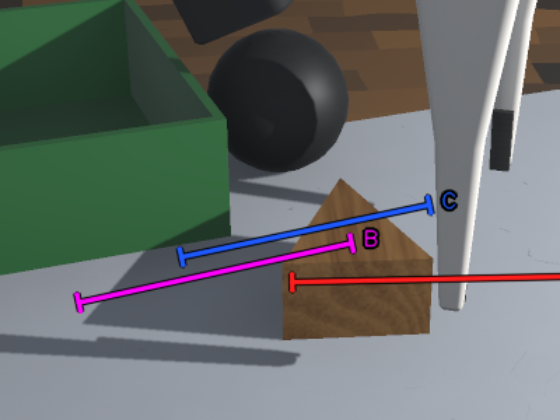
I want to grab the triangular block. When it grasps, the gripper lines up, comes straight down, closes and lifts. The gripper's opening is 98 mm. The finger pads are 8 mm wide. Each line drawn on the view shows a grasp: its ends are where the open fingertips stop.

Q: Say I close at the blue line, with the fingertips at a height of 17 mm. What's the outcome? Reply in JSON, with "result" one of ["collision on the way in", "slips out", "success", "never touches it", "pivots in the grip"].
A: {"result": "success"}
